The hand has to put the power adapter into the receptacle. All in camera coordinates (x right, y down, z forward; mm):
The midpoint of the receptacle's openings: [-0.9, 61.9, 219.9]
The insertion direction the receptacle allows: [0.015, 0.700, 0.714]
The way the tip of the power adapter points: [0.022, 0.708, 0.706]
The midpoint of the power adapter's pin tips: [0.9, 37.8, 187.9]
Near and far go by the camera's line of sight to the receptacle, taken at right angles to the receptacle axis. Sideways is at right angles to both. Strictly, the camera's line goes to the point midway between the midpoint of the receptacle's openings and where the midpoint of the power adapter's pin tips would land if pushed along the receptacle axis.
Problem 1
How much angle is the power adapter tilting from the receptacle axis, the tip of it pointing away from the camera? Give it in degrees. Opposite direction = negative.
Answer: -1

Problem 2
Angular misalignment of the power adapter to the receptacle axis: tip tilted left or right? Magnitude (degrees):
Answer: 0°

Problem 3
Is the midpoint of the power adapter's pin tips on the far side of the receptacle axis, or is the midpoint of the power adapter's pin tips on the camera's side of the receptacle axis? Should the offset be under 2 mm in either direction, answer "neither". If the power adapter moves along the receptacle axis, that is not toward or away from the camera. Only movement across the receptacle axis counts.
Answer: Camera's side

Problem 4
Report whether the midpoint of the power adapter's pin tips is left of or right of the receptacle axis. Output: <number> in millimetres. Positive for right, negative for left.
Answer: 2.3
